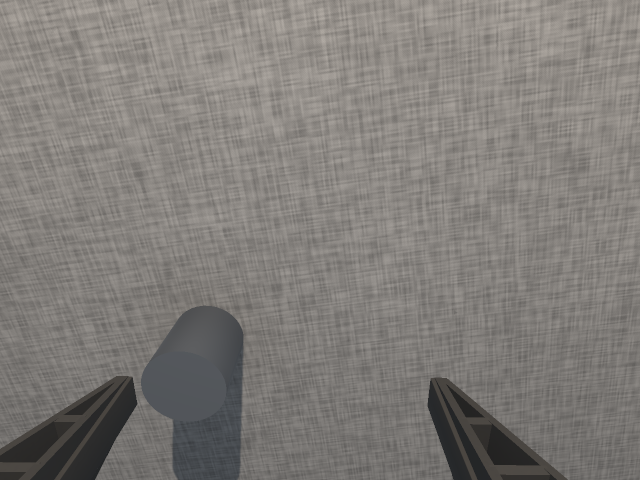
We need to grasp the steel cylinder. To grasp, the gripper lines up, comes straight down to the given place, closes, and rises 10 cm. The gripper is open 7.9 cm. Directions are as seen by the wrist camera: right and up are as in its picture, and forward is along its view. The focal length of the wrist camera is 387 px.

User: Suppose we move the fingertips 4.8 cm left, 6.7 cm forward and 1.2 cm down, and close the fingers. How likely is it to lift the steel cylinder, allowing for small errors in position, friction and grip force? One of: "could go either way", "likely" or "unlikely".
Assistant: likely

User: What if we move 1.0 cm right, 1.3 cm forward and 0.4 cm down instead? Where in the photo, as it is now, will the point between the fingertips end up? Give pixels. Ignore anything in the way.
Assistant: (320, 387)

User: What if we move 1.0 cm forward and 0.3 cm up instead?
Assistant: (285, 369)
